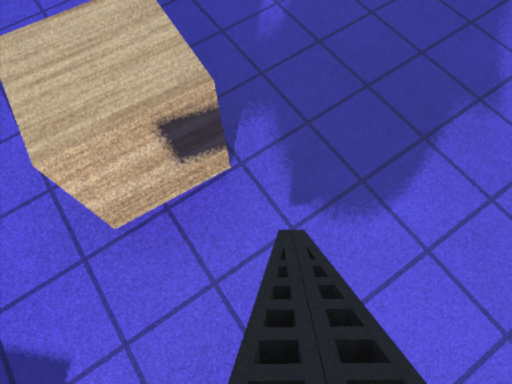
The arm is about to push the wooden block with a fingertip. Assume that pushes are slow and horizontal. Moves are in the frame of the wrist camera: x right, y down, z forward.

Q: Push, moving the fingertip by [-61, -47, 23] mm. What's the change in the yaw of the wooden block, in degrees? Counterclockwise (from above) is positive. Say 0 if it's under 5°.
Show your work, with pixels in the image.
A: The push goes from [290, 251] to [141, 130].
In the image, it goes mostly left.
The center of mass is at [127, 114]. Projected to the push's height, it's at [129, 118].
The push's line passes through the center of mass.
Pushing left, through the center of mass, slides it with almost no turn.
Answer: 0

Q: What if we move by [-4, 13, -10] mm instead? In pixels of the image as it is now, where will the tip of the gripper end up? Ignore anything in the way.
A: [281, 295]

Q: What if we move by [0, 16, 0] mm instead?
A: [290, 294]

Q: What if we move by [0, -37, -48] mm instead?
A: [313, 117]
